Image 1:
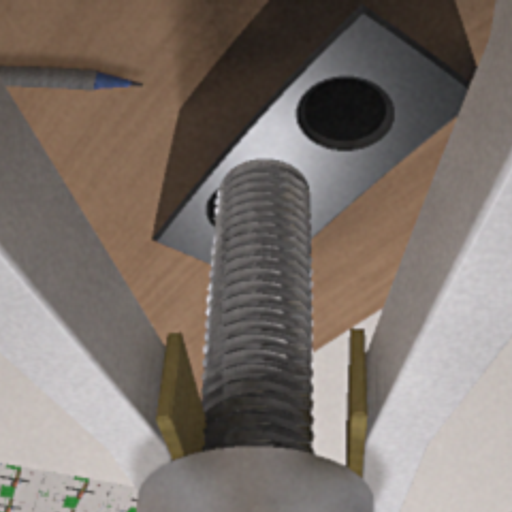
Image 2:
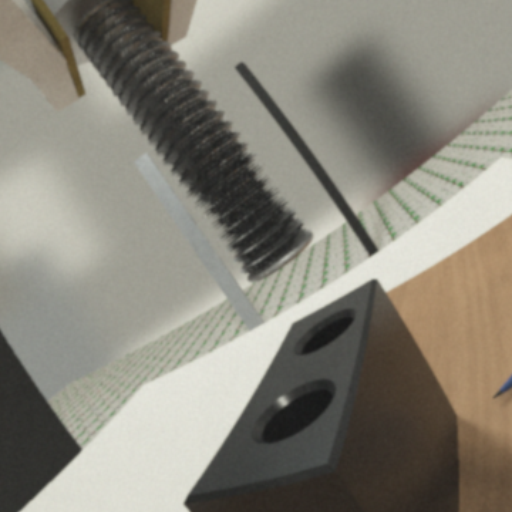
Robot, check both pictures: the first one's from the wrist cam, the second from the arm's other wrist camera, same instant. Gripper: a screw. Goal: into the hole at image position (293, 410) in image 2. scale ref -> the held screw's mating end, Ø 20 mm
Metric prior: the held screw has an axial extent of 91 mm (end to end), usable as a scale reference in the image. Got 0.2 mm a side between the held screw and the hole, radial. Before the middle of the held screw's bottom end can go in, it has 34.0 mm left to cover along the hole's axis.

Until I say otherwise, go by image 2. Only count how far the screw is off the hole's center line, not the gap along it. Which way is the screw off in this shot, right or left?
It's off to the right.
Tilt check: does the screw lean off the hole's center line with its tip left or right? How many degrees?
1° right
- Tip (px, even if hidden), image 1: (264, 190)
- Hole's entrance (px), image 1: (345, 114)
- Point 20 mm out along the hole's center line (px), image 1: (347, 160)
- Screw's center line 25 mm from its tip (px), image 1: (261, 269)
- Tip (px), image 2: (282, 259)
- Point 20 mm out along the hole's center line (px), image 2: (250, 350)
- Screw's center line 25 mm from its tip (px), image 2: (221, 175)
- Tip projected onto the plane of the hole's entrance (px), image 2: (353, 367)
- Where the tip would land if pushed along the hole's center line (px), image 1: (270, 108)
